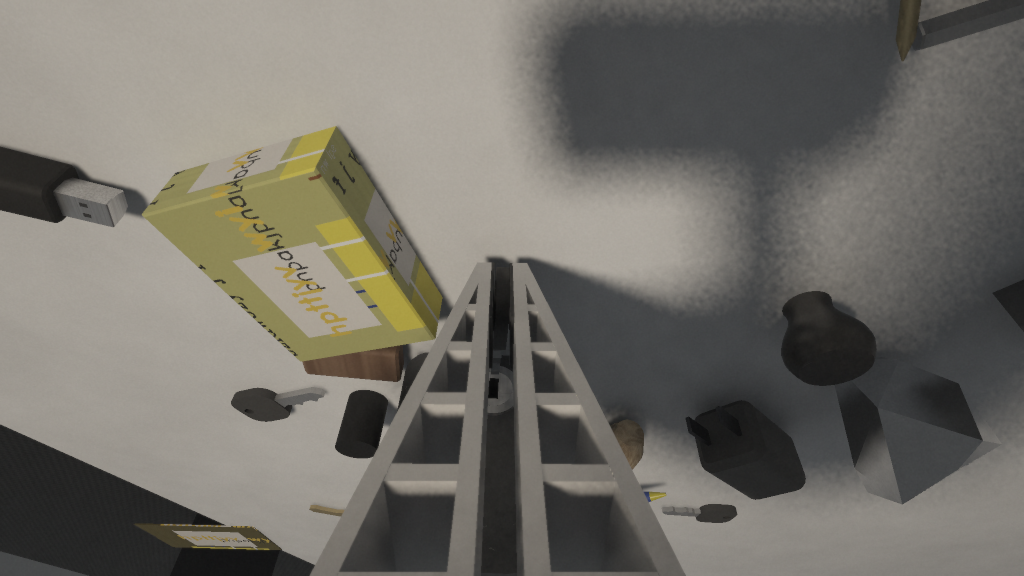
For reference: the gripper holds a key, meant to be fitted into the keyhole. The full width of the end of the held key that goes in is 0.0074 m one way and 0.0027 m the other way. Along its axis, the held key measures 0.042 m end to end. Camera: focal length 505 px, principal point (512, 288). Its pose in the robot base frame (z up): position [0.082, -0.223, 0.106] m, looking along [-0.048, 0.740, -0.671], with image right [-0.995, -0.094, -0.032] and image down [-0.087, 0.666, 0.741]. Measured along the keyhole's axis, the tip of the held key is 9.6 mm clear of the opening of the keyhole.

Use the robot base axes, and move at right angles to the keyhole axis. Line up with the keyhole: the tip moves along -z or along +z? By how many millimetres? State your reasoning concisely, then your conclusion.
Move right ≈ -0.4 mm, along [-1.00, -0.06, -0.04]
Move to the far side ≈ -0.6 mm, along [0.04, 0.00, -1.00]
z: -0.4 × -0.04 + -0.6 × -1.0 = 0.6 mm
Final answer: 0.6 mm +z

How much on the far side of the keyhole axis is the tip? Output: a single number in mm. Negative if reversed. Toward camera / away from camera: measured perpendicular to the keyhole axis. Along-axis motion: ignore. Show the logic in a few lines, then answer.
Tip at (495, 371), keyhole at (493, 388)
Gap along the axis ≈ 9.6 mm
Pushed straight in, it lands at (494, 386)
Its miss has a component of 1.5 px to the far side
Scale that way ≈ 2.53 px/mm
Offset = 1.5 / 2.53 = 0.6 mm
Final answer: 0.6

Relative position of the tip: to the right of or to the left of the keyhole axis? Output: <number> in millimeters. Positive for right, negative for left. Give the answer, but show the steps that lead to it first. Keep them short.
Tip at (495, 371), keyhole at (493, 388)
Gap along the axis ≈ 9.6 mm
Pushed straight in, it lands at (494, 386)
Its miss has a component of 1.2 px right
Scale that way ≈ 2.89 px/mm
Offset = 1.2 / 2.89 = 0.4 mm
Final answer: 0.4

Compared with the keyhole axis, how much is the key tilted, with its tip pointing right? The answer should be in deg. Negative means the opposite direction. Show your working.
Tip at (495, 371)
30 mm back along its center line: (500, 312)
If it were straight, that would be at (496, 314)
The difference has a component of 4.5 px right
At about 3.47 px/mm, that's 4.5 / 3.47 = 1.3 mm
Its back end leans asin(1.3 / 30) = 2° that way, so its tip points left
Final answer: -2

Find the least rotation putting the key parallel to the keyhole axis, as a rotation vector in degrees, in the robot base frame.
[-2, 0, 2]

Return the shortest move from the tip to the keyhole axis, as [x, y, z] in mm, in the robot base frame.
[0.4, 0.0, 0.6]

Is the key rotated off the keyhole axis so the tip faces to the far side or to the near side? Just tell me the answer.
Near side

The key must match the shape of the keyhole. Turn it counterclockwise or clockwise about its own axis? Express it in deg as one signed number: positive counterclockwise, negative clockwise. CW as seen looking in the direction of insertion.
-2
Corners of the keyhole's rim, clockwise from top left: (489, 378), (498, 378), (497, 398), (487, 398)
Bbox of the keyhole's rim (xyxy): [487, 378, 498, 398]
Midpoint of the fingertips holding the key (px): (501, 286)
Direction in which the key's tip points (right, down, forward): [-0.08, 0.69, 0.72]
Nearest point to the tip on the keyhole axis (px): (493, 373)
